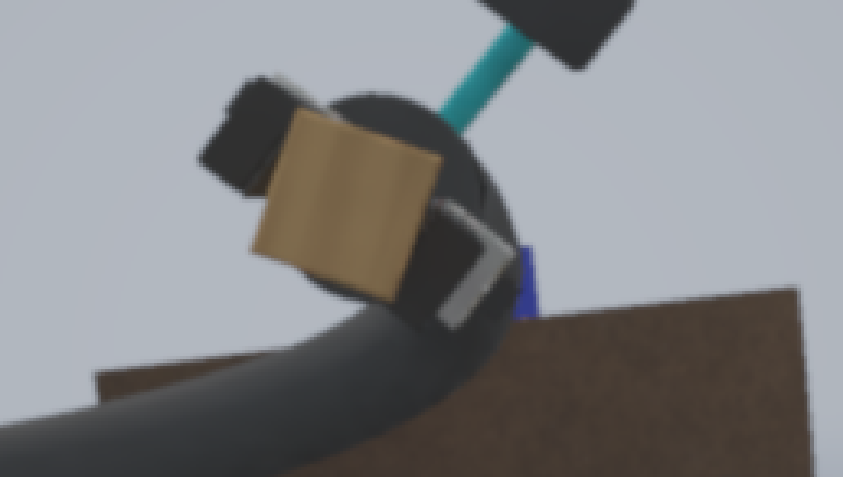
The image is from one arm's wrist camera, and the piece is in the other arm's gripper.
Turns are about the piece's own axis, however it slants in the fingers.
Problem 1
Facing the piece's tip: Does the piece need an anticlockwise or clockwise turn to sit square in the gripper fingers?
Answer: Clockwise

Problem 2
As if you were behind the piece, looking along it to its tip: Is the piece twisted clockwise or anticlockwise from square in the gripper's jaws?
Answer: Clockwise
